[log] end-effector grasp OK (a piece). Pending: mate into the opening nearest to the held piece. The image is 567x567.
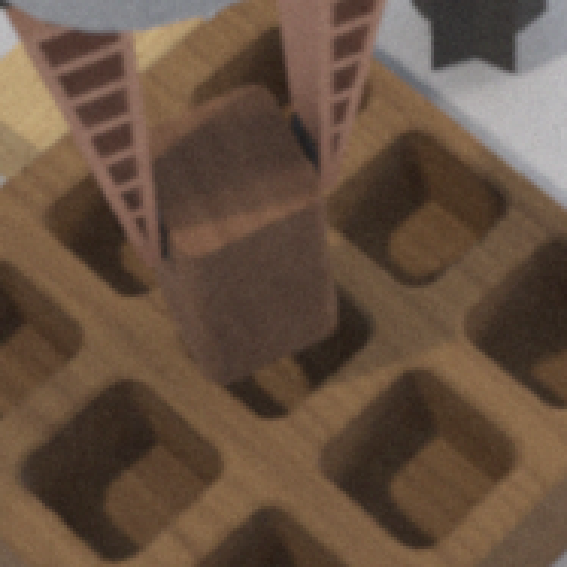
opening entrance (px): (273,329)
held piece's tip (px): (247,303)
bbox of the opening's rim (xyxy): [165, 237, 381, 427]
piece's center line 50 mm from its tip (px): (227,187)
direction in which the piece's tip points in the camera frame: [-0.05, 0.57, 0.82]
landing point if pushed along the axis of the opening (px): (254,345)
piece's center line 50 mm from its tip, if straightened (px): (228,178)
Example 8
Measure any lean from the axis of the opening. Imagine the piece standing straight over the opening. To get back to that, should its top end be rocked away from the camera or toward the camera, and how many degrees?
Away from the camera, 2 degrees.
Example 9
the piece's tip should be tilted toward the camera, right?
yes
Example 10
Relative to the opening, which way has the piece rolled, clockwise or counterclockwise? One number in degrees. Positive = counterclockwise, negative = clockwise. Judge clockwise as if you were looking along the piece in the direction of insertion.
-18
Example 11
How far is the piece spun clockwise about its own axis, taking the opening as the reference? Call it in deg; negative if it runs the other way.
18
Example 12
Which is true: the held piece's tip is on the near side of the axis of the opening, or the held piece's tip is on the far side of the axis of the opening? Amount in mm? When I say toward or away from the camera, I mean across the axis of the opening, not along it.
near side, 3.1 mm
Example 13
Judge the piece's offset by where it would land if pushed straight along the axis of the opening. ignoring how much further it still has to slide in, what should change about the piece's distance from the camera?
make it farther
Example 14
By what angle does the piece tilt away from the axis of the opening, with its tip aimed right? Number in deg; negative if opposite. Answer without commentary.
1
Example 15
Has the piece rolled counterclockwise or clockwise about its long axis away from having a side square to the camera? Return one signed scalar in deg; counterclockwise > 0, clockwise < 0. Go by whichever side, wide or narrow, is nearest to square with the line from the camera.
16
